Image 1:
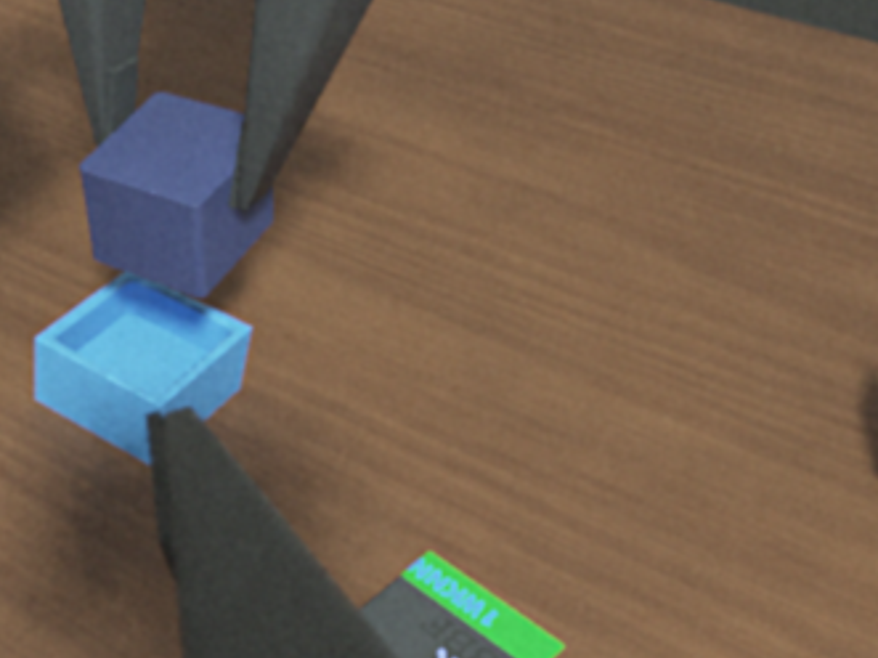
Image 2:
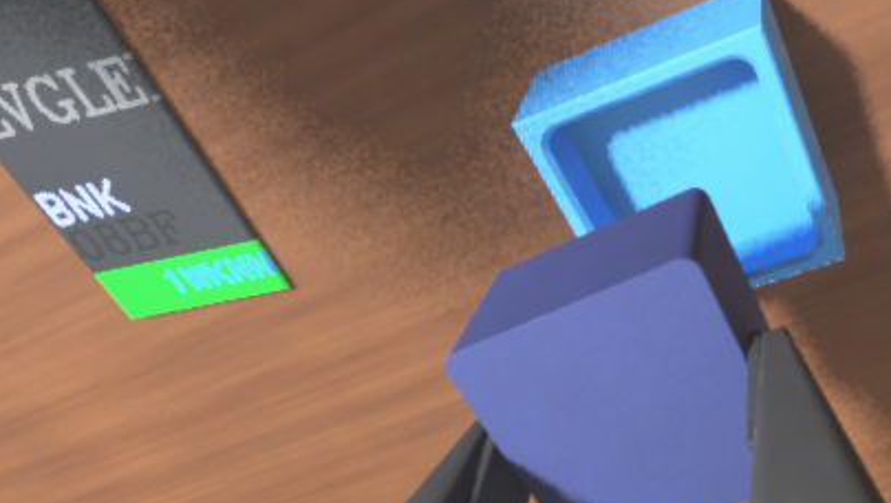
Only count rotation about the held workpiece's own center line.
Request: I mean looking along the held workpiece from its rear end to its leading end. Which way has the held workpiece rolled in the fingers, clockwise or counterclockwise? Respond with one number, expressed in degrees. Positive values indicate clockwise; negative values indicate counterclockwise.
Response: -2.6

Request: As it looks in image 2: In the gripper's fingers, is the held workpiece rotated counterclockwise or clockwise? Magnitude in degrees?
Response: Counterclockwise, 2.6°

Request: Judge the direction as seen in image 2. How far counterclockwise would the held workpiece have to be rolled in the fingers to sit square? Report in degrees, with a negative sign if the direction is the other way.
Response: -2.6

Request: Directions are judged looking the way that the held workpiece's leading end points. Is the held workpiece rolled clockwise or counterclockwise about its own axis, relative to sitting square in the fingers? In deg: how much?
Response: Counterclockwise, 2.6°

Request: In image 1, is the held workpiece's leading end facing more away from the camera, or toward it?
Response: Away
